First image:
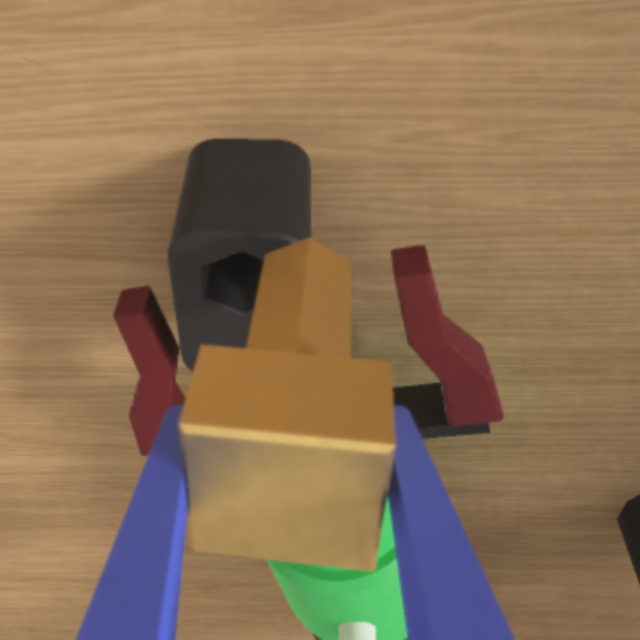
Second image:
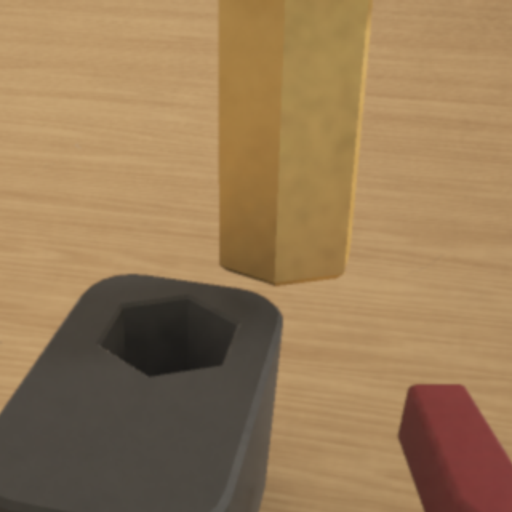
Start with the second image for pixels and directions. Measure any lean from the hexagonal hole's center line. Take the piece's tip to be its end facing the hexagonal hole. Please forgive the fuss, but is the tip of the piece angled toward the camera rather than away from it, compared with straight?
Yes
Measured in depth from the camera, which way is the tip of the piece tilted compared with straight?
Toward the camera
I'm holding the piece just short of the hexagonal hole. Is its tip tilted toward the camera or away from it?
Toward the camera.
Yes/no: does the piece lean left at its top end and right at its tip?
yes
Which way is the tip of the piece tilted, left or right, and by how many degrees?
Right, 2.6 degrees
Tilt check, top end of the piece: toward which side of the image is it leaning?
Left
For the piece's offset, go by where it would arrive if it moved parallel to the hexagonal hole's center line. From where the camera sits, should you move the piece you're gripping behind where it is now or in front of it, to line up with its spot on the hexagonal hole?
In front
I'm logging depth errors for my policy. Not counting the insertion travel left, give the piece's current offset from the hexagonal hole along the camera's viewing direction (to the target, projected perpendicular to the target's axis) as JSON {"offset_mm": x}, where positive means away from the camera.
{"offset_mm": 10}
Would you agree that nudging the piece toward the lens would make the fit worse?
No
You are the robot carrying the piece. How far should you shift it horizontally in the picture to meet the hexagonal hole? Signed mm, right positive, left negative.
-20 mm
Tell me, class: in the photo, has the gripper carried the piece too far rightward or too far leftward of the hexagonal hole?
It has carried it too far rightward.
